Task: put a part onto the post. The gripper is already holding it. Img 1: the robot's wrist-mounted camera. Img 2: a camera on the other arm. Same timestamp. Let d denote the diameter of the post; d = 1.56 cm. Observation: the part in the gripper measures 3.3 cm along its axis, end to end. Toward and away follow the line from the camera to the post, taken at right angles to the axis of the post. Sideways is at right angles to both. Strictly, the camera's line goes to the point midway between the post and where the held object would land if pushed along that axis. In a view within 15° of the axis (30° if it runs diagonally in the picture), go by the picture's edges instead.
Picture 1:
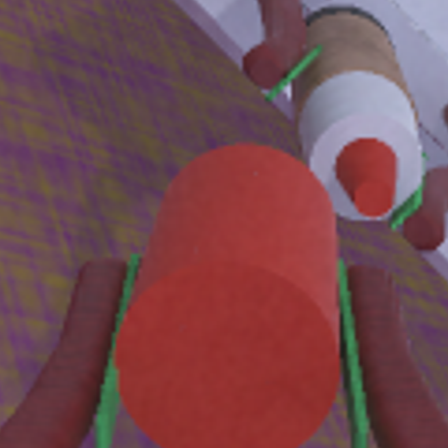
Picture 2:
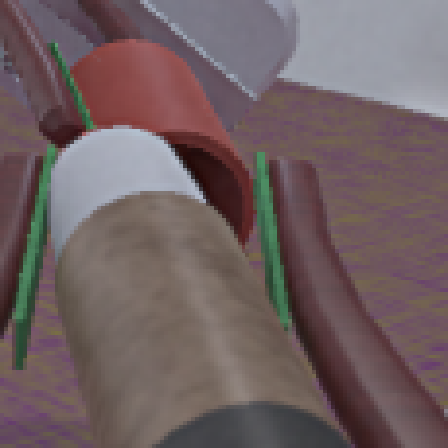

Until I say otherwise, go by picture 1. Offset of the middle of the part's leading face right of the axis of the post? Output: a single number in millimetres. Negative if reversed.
-15
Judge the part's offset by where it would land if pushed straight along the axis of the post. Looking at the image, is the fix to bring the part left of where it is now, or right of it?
The fix is to bring it right.
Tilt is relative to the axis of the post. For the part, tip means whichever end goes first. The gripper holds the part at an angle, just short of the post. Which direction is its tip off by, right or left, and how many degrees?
Right, 3 degrees
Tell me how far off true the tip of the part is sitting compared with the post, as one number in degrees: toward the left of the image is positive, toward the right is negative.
-3°
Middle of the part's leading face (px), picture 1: (246, 228)
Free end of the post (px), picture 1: (374, 198)
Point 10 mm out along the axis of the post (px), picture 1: (381, 231)
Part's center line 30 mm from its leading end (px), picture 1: (229, 350)
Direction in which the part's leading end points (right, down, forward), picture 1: [0.05, -0.26, 0.96]
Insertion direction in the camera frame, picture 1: [0.00, -0.26, 0.96]
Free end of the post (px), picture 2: (97, 147)
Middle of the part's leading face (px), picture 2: (171, 214)
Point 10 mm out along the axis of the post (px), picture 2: (83, 111)
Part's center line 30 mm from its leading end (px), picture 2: (132, 119)
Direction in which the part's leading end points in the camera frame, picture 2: [0.16, 0.29, -0.94]
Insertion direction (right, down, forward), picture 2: [0.20, 0.31, -0.93]
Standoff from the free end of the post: 5 mm
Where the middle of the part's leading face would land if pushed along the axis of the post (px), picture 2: (181, 236)
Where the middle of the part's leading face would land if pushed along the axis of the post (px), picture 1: (247, 211)
